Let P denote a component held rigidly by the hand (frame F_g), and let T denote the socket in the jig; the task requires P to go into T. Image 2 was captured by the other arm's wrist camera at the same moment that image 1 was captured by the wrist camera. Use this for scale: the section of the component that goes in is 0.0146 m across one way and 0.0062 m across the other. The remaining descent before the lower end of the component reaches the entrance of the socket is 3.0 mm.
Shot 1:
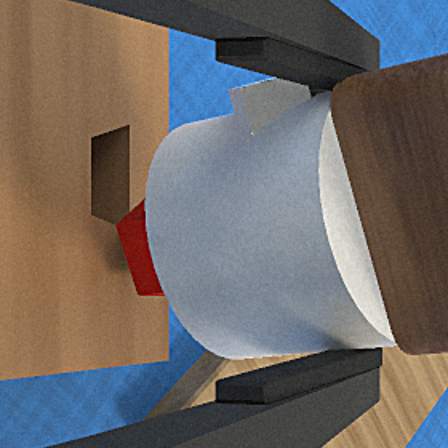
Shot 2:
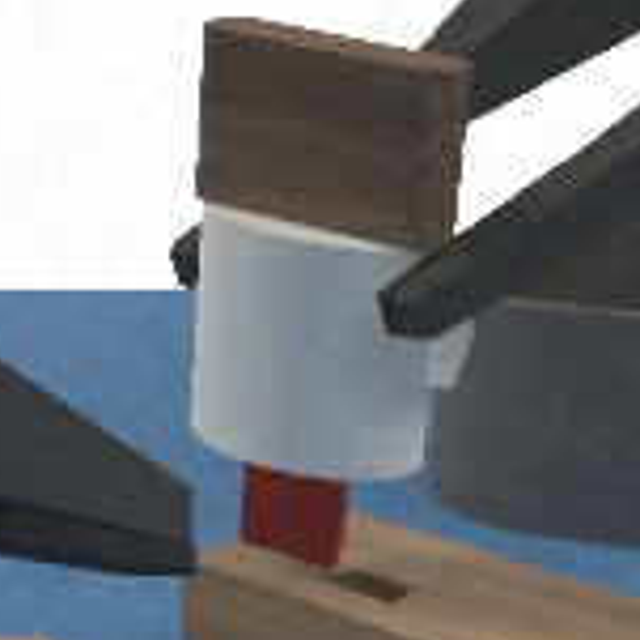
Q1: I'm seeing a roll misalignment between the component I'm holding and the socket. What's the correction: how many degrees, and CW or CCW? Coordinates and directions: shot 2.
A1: 15.9° CW
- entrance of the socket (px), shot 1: (110, 176)
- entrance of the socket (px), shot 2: (369, 584)
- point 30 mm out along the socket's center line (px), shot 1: (269, 172)
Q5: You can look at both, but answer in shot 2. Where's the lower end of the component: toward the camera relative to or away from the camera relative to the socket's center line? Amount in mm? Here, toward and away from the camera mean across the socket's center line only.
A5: away, 5.7 mm
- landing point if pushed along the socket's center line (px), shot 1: (127, 253)
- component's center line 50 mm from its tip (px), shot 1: (427, 209)
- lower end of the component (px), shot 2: (297, 549)
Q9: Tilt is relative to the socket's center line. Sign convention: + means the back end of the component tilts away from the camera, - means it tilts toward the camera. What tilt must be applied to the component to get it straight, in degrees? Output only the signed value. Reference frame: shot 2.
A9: +5.0
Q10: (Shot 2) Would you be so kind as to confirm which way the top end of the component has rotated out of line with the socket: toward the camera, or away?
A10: Toward
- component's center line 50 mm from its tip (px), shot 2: (326, 170)
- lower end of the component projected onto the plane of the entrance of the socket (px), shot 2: (298, 570)
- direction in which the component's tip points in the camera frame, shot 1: [-0.84, 0.12, 0.53]
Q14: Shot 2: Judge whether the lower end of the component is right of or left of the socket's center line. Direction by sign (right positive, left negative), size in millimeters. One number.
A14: -9.4
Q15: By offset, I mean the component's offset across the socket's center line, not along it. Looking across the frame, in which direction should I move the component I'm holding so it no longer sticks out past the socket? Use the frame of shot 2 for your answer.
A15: To the right.
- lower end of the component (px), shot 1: (142, 253)
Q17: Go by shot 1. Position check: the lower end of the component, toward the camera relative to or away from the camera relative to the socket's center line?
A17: away
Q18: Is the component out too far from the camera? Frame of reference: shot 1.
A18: Yes
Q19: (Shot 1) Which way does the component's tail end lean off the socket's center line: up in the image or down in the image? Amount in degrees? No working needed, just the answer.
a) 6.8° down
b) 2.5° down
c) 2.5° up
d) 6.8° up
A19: d
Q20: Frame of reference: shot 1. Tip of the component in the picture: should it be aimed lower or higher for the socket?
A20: higher
